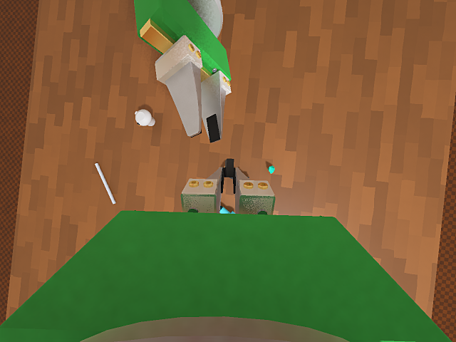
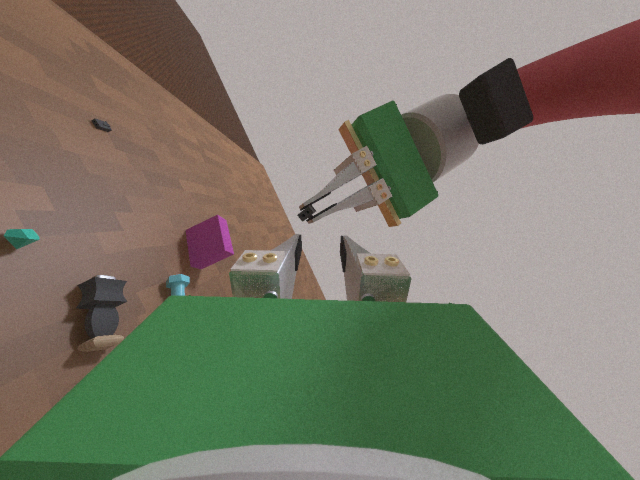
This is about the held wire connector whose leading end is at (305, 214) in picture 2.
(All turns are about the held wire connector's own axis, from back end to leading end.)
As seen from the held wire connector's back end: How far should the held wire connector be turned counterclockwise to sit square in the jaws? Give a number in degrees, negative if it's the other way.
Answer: 8

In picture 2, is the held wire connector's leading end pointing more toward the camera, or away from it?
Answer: Toward

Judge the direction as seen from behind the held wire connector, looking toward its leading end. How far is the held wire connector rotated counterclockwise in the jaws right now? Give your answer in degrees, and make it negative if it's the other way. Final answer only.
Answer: -8

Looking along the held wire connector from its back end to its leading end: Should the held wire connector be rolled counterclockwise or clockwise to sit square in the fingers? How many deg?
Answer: 8° counterclockwise
